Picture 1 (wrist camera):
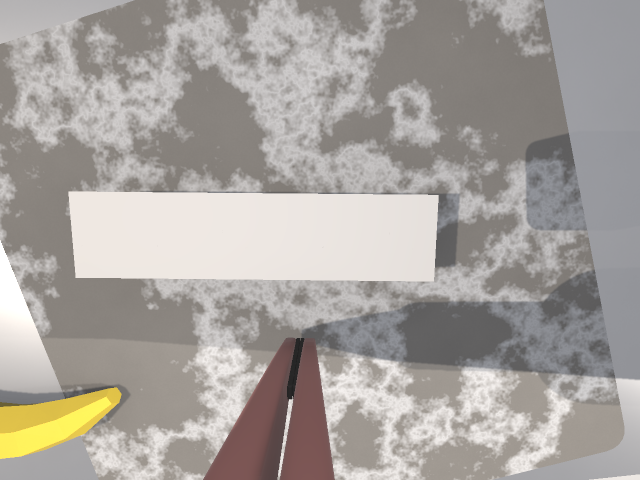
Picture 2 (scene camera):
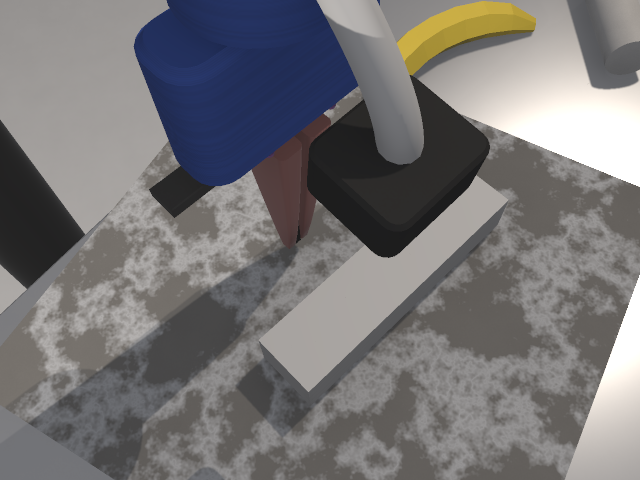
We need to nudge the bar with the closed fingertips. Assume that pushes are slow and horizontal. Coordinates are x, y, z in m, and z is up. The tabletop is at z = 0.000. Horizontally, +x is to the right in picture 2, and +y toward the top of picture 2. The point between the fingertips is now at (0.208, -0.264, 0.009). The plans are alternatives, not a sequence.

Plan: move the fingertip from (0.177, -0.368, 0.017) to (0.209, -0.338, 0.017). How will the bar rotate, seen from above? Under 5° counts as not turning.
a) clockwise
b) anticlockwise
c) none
c

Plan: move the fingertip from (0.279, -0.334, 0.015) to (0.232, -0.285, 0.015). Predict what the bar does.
It slides, and turns clockwise by about 30° (seen from above).

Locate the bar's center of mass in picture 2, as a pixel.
(388, 277)

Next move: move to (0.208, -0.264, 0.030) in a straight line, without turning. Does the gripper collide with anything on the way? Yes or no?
No

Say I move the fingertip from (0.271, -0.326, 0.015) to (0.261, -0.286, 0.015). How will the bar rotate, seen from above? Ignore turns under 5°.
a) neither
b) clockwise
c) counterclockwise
a

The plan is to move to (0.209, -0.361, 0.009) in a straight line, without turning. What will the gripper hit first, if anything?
The bar
